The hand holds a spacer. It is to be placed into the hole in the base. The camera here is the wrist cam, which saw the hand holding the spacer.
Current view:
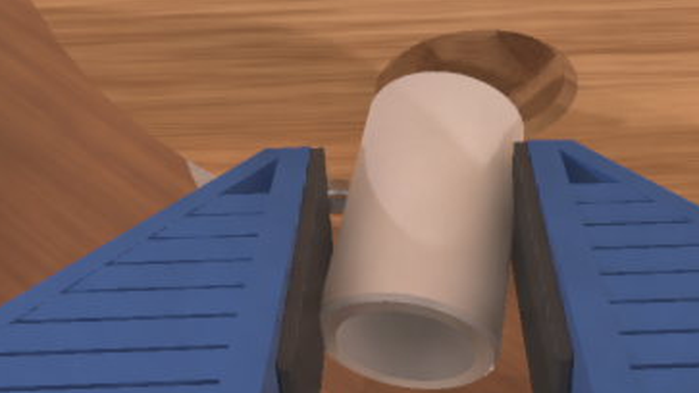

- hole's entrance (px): (475, 94)
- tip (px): (445, 127)
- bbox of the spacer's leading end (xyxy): [369, 71, 523, 175]
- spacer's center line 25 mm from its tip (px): (406, 342)
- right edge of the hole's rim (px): (565, 88)
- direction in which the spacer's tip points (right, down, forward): [0.14, -0.75, 0.65]
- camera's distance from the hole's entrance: 9.9 cm
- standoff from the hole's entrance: 4 mm
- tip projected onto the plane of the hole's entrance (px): (444, 94)
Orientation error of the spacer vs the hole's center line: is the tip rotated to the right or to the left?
right
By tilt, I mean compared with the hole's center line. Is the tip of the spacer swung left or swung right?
It's swung right.
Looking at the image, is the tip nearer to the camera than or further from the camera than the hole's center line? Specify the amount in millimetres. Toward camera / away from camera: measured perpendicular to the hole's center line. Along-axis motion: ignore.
0 mm
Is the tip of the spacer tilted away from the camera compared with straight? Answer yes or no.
yes
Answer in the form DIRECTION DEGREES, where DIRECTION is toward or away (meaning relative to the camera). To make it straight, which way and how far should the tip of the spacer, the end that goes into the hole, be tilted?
toward 8
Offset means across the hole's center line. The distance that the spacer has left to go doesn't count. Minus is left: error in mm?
-3 mm
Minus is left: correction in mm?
3 mm
